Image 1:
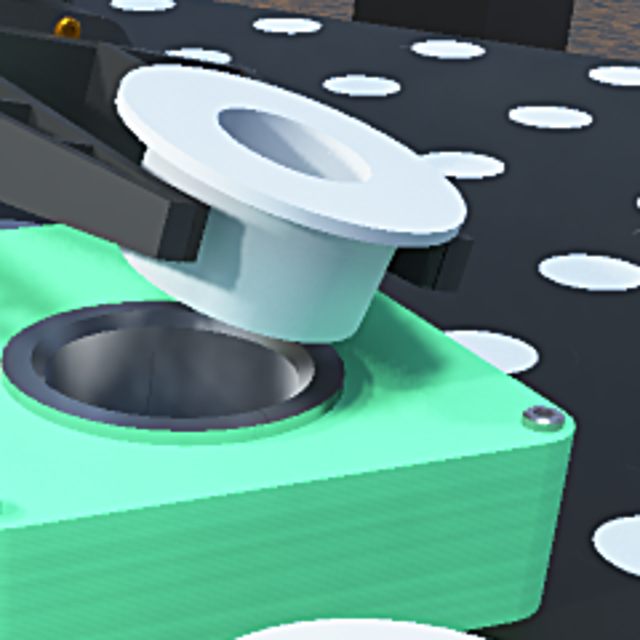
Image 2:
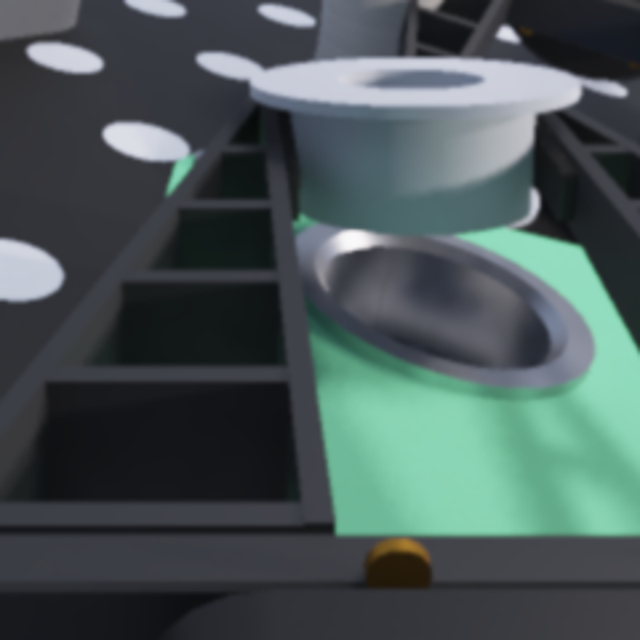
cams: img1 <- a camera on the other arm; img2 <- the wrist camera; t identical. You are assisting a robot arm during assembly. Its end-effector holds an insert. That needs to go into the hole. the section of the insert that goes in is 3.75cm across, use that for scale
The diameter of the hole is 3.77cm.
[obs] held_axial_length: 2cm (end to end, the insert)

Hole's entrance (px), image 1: (171, 360)
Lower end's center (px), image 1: (238, 275)
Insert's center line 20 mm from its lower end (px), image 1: (293, 145)
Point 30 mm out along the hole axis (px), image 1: (184, 157)
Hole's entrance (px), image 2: (440, 293)
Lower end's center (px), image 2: (410, 203)
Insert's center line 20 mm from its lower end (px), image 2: (411, 79)
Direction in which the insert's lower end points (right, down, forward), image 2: [0.02, 0.99, 0.16]
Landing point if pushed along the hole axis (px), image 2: (387, 273)
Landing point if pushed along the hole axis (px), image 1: (231, 359)

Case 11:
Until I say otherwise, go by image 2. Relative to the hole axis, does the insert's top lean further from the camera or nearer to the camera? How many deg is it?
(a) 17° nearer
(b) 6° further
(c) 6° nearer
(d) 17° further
b

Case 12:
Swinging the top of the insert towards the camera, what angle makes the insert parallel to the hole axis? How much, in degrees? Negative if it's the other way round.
6

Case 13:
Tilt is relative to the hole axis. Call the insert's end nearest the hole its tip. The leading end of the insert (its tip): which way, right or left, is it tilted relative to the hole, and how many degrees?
Right, 17°

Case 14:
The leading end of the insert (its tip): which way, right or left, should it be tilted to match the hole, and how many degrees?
Left, 17°

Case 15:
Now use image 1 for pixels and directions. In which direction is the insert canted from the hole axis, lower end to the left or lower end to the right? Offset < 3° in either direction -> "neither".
Left

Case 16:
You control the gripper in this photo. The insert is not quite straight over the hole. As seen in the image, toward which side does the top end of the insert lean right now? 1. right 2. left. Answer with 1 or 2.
1
